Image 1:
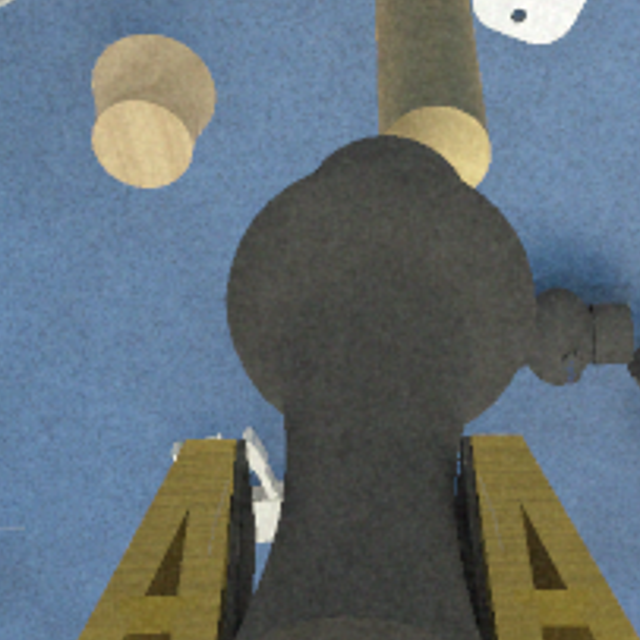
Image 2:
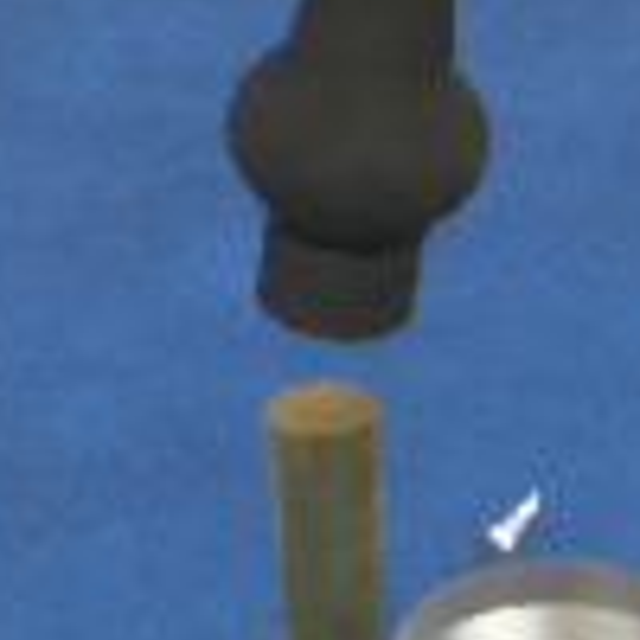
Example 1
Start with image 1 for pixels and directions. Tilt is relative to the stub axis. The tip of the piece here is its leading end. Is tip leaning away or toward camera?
away
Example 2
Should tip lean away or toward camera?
toward
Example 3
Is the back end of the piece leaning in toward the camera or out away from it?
toward
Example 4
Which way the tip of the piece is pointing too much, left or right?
It points too much to the right.
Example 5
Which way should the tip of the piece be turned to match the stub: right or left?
Left
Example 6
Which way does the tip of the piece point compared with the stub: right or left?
Right
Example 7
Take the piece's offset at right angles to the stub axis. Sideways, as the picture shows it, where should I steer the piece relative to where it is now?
Further right
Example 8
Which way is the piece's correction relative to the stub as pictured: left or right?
Right
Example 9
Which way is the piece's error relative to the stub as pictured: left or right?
Left
